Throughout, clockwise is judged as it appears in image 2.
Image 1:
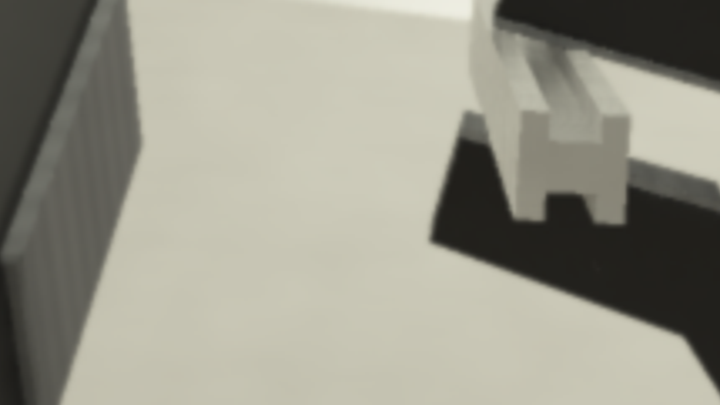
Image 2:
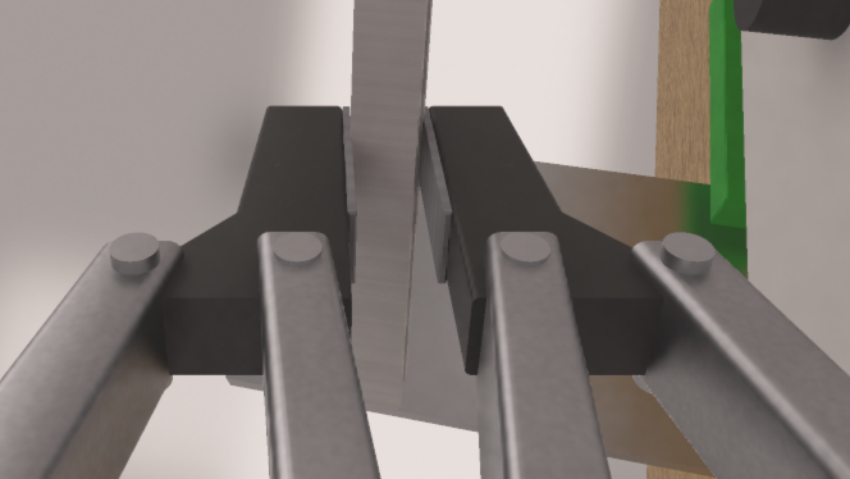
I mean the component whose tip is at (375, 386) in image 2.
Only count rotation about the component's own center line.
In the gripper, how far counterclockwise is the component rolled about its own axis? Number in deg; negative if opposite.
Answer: -13
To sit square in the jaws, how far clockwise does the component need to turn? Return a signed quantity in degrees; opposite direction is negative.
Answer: -13
